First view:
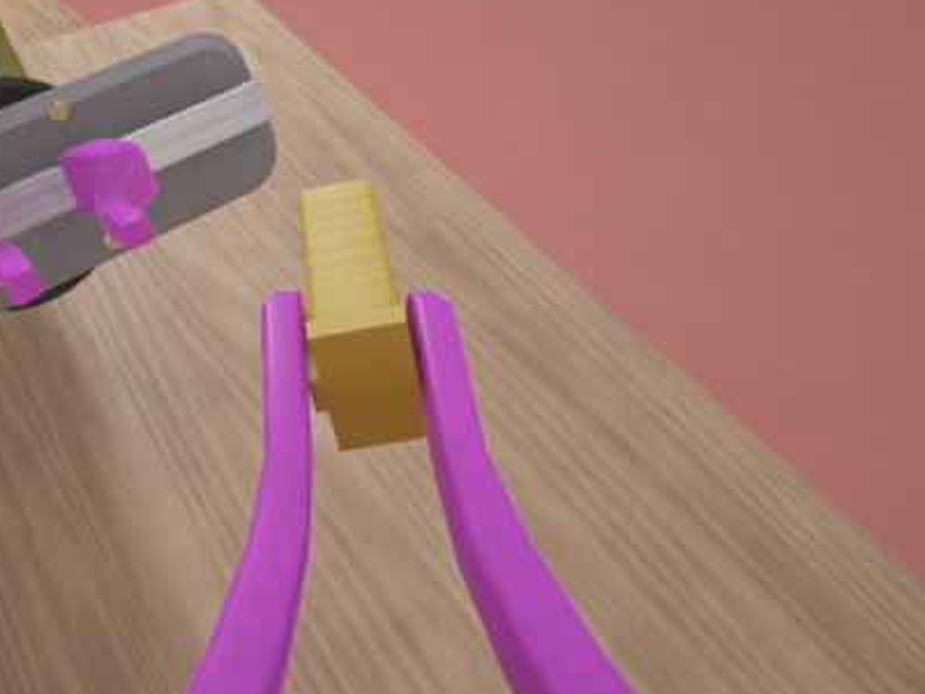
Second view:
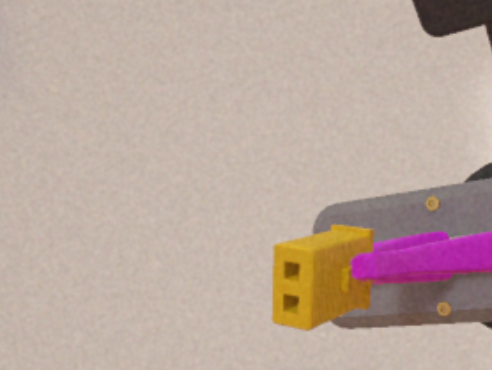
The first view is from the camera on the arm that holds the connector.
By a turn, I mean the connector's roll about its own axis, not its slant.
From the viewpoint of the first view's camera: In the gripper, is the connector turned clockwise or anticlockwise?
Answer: anticlockwise
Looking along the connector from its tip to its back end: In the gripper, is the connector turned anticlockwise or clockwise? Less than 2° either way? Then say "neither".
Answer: clockwise
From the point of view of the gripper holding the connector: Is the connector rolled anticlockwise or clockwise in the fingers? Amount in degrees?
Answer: 14° anticlockwise
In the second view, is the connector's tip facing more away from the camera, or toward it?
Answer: toward
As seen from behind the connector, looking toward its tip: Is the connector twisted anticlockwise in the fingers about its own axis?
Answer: yes
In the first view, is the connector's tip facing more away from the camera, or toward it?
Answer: away
